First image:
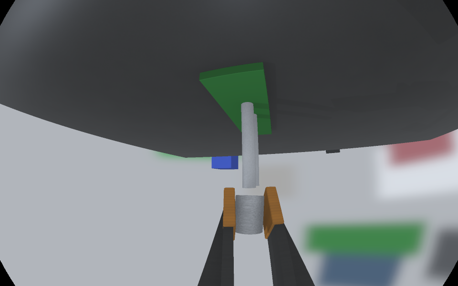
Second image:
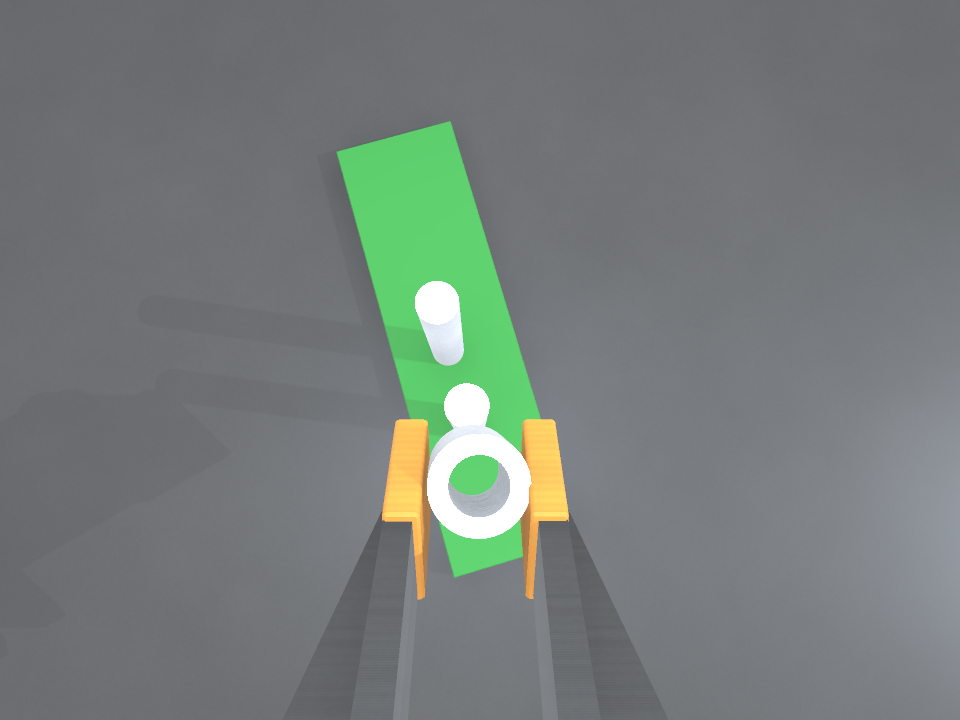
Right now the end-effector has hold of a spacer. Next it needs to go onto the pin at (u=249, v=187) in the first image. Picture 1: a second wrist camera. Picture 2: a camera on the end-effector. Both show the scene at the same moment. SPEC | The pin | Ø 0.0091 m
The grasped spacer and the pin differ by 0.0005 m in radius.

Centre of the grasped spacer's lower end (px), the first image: (249, 195)
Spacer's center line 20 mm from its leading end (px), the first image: (248, 228)
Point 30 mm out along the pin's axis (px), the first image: (248, 230)
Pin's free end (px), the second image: (466, 406)
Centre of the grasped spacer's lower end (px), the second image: (472, 468)
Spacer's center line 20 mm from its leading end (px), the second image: (478, 484)
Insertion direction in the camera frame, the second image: [-0.01, 0.15, 0.99]
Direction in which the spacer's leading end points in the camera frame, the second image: [-0.06, 0.02, 1.00]
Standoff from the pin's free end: 3.8 mm
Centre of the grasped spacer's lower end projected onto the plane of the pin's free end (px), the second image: (472, 468)
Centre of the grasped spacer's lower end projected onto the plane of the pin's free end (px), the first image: (249, 189)

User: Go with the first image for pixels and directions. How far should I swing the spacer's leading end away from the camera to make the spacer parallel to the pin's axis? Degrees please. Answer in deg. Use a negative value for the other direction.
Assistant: -7.5

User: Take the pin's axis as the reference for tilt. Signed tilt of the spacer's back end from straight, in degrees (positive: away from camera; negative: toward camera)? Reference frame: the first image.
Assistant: -7.5°

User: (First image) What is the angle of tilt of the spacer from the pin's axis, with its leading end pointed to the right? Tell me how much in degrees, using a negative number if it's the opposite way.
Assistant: 2.3

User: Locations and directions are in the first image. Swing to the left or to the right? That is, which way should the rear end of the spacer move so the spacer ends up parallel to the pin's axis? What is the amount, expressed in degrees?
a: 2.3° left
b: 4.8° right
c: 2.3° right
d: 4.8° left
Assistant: c

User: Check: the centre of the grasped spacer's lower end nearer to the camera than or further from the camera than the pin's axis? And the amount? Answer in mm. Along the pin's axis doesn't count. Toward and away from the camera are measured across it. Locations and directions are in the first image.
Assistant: Nearer, 12.4 mm

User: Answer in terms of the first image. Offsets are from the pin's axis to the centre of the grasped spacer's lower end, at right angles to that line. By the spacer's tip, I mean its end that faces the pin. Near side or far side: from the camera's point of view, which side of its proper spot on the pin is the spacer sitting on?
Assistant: Near side
